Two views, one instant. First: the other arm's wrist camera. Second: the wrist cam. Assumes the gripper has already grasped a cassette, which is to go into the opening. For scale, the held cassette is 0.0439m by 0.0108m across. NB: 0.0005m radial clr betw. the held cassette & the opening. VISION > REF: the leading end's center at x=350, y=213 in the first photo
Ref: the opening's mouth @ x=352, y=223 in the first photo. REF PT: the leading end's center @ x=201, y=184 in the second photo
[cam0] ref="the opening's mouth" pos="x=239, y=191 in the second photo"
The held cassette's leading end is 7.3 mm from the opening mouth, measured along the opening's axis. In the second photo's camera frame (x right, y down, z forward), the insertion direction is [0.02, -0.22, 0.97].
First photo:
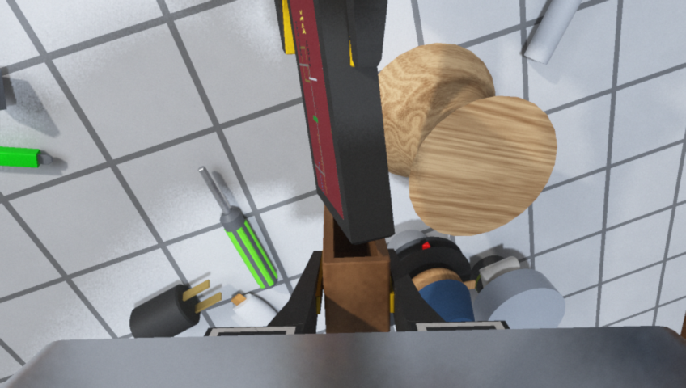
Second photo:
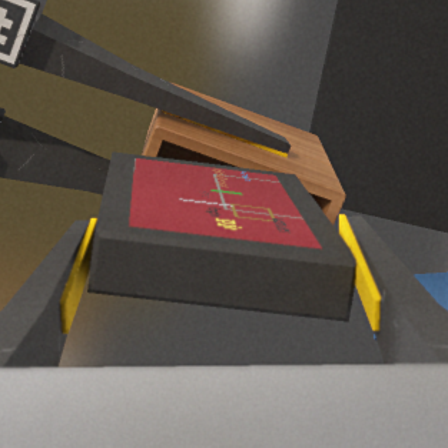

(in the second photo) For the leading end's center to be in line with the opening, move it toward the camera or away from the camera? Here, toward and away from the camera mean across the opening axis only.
Away
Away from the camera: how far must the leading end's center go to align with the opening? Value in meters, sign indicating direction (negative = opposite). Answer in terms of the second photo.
0.0046
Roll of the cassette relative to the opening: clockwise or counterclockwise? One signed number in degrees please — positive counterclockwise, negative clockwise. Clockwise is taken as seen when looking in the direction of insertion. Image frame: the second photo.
12
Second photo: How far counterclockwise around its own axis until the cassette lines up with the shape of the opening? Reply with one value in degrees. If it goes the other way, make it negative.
-12
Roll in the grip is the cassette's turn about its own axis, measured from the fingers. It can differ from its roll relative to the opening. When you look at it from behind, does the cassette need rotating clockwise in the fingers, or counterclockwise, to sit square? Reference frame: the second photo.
counterclockwise
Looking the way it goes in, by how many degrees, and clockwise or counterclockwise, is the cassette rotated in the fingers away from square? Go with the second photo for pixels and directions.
It's rotated 9° clockwise away from square.
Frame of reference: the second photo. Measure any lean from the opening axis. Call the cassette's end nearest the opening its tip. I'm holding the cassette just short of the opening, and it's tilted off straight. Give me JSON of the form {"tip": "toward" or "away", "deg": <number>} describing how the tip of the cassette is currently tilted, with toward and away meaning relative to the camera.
{"tip": "away", "deg": 4}
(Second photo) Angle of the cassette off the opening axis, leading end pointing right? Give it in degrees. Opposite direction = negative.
-4
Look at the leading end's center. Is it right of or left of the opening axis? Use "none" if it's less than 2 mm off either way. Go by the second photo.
Left
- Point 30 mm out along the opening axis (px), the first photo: x=349, y=126
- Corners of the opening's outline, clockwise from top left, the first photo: x=332, y=198, x=366, y=196, x=378, y=256, x=333, y=258
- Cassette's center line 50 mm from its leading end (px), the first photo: x=325, y=26
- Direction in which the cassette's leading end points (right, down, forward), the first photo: [0.13, 0.94, 0.31]
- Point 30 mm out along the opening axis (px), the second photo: x=243, y=236
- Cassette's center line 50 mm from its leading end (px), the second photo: x=217, y=249
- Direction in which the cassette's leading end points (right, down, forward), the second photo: [-0.05, -0.15, 0.99]
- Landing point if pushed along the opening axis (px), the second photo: x=201, y=175
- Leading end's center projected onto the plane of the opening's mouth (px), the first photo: x=351, y=237
